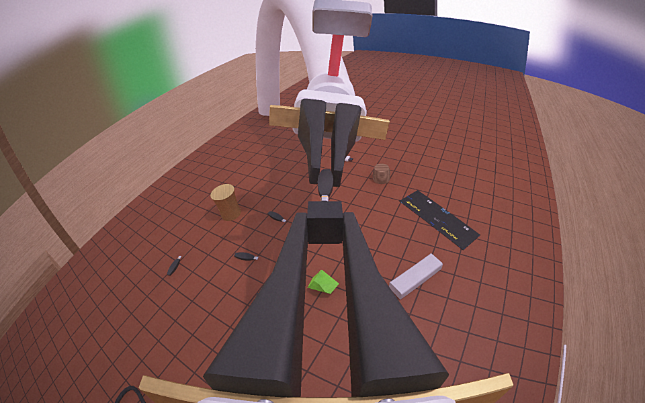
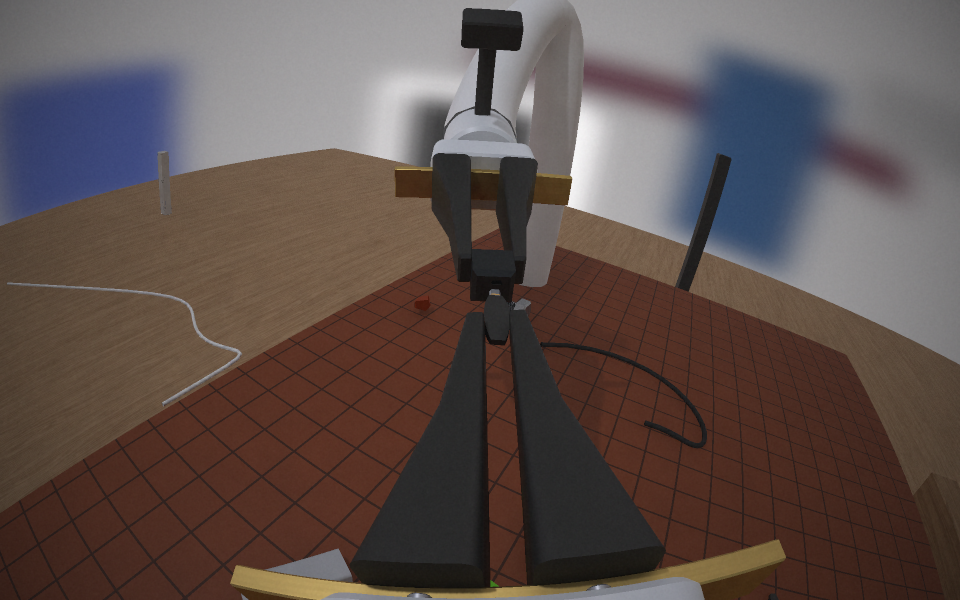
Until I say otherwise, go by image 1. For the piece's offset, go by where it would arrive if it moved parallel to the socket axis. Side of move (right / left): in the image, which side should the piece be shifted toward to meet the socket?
Left
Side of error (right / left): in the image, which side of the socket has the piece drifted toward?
Right
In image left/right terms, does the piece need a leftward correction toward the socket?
Yes
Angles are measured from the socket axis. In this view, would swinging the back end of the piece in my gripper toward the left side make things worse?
No
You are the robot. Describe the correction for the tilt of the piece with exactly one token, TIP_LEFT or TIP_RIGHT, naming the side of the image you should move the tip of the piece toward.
TIP_RIGHT
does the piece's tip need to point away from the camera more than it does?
no
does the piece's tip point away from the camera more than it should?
yes
